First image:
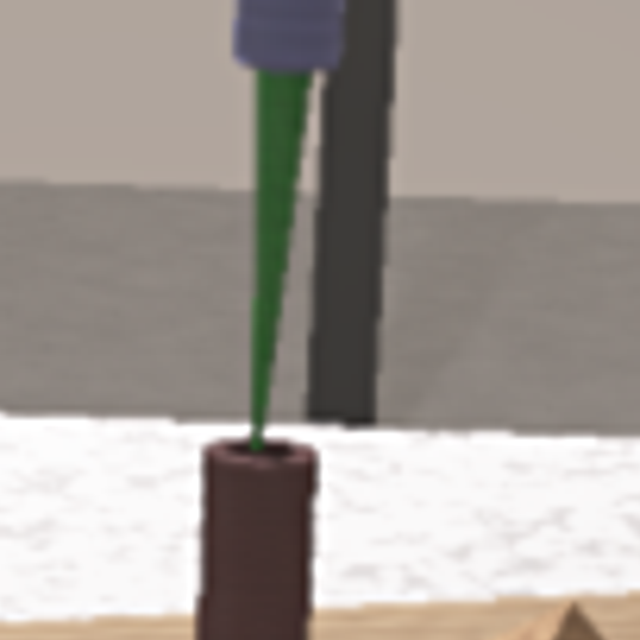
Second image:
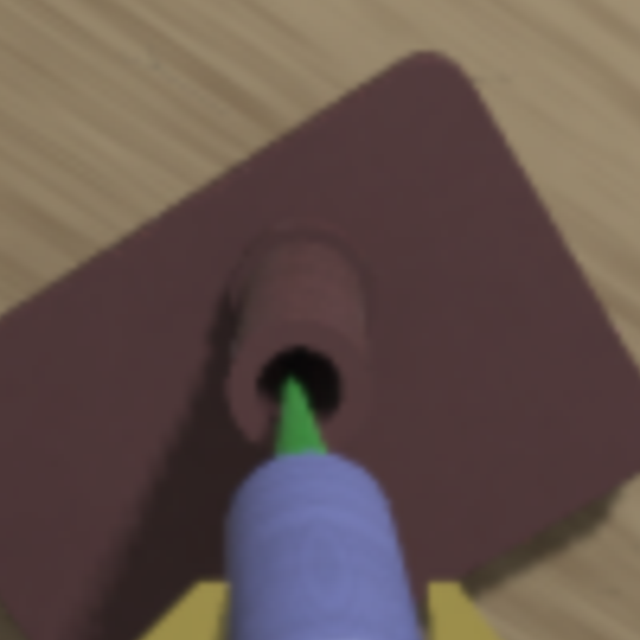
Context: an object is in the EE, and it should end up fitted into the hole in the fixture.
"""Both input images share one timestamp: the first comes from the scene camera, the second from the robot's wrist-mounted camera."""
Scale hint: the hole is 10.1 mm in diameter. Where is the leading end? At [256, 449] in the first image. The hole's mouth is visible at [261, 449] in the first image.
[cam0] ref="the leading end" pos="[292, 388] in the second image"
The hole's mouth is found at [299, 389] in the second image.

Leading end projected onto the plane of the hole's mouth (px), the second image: [292, 388]
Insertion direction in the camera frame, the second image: [0.00, -0.34, 0.94]
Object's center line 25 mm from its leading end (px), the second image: [299, 447]
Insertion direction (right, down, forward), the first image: [-0.03, 0.92, 0.40]
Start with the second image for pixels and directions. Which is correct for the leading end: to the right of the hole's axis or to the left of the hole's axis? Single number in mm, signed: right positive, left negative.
-0.8
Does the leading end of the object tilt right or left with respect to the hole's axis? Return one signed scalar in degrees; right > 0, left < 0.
-2
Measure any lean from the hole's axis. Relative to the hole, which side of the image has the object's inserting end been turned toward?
Left
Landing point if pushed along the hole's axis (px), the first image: [256, 450]
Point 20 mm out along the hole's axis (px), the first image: [268, 304]
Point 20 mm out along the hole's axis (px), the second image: [298, 435]
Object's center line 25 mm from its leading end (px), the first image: [270, 266]
